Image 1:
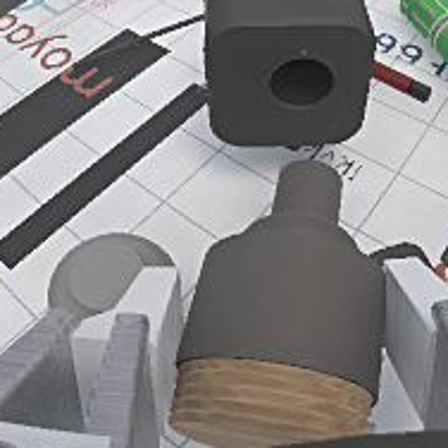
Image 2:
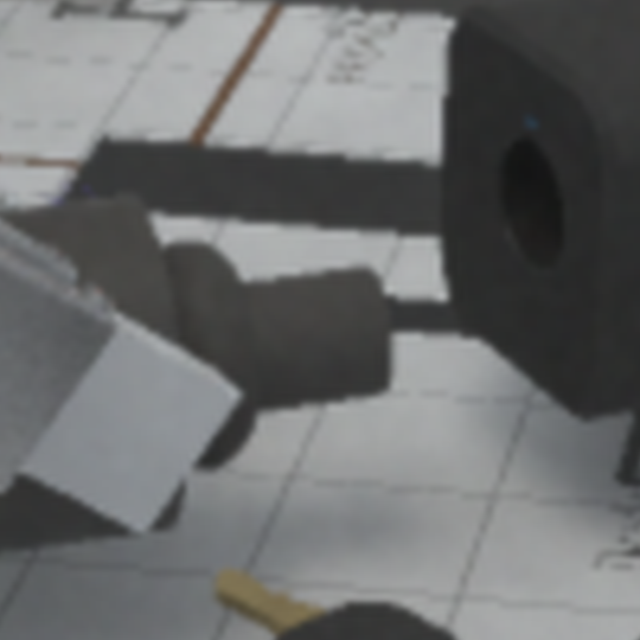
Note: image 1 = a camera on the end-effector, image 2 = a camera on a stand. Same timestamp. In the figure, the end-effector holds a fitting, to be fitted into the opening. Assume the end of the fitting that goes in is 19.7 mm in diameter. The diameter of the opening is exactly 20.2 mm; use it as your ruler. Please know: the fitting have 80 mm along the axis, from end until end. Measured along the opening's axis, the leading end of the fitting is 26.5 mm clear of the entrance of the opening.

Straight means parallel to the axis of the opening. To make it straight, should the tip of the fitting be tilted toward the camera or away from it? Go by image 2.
The tip should be tilted 11° away from the camera.

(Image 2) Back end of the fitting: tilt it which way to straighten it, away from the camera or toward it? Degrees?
Toward the camera, 11°

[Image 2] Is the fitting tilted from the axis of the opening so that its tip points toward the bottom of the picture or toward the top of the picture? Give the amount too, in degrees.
Down, 4 degrees

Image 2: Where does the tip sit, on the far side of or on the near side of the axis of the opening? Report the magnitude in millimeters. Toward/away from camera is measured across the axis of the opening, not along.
Far side, 5.5 mm
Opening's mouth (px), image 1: [301, 84]
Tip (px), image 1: [310, 179]
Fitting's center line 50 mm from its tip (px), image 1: [285, 332]
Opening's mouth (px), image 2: [530, 204]
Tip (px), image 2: [377, 329]
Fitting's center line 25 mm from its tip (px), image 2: [213, 352]
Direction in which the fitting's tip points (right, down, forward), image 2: [0.93, -0.08, 0.35]
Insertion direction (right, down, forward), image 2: [0.84, -0.12, 0.53]
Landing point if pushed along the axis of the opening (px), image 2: [532, 295]
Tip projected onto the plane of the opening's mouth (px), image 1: [303, 117]
